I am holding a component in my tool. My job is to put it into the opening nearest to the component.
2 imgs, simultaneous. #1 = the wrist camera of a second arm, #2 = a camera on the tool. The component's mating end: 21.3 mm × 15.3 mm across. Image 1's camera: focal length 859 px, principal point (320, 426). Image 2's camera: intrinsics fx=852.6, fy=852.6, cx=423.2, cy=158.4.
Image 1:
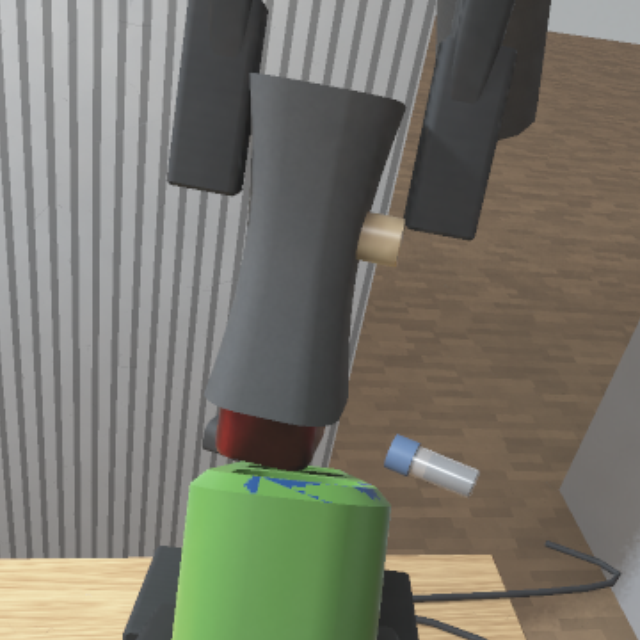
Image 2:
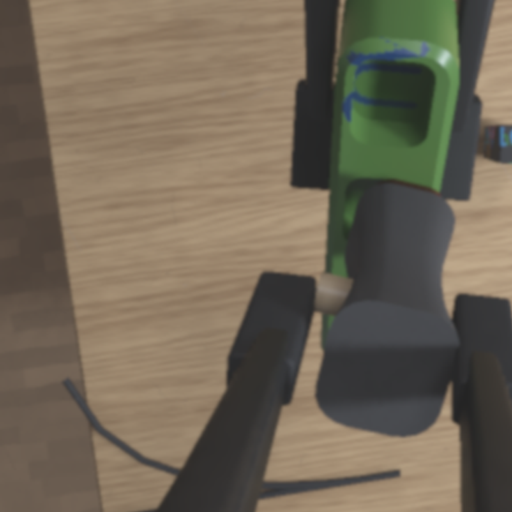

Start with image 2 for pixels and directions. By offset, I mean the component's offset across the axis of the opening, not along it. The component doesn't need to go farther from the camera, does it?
Yes, it does.
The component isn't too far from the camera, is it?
No, it isn't.
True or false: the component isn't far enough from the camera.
True
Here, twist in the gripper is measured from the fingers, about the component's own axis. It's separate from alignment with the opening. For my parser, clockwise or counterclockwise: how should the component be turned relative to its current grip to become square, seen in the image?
counterclockwise
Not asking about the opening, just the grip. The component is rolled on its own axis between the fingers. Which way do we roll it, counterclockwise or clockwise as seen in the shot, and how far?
Counterclockwise, 7.4°
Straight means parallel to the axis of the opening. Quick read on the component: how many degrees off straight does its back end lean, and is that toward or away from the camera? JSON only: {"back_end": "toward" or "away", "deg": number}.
{"back_end": "toward", "deg": 20.4}
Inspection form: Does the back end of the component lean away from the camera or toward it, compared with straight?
The back end leans 20.4° toward the camera.
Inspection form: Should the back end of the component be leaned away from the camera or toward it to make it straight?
The back end should be leaned 20.4° away from the camera.
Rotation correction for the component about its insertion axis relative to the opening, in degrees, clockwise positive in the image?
-7.4
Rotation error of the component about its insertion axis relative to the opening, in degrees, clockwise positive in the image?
+7.4
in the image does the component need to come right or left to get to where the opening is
left
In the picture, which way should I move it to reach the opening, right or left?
left
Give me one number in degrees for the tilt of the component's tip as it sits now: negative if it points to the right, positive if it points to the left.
-2.4°
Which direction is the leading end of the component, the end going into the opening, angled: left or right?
right
